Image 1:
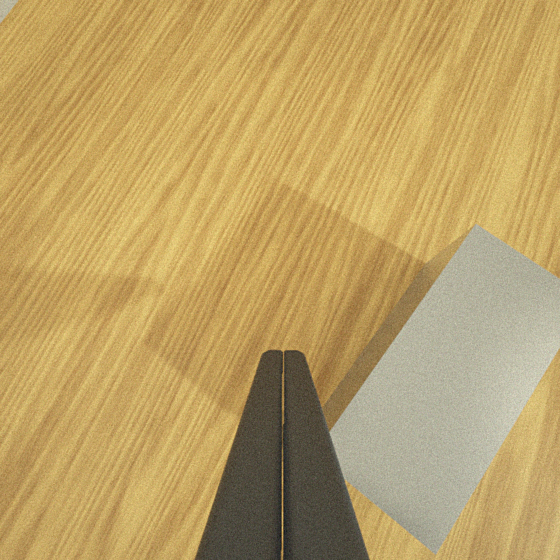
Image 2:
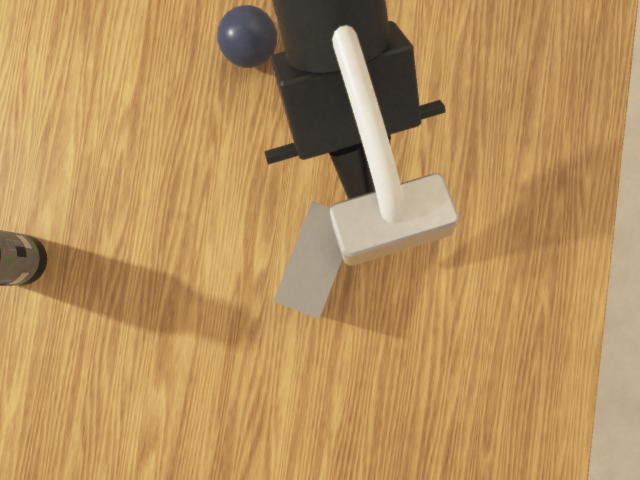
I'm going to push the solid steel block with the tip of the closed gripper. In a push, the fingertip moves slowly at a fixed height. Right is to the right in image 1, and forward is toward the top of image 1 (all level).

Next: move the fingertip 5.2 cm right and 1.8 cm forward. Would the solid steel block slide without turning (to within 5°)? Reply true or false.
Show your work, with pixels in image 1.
The push goes from (283, 354) to (449, 296).
In image 1, it goes mostly right.
The center of mass is at (429, 372). Projected to the push's height, it's at (448, 372).
The push's line passes above the center of mass.
Pushing right, above the center of mass, turns it clockwise.
Answer: false

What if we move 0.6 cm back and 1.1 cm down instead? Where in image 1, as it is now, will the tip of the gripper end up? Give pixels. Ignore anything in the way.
(283, 374)

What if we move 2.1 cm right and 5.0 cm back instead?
(362, 545)
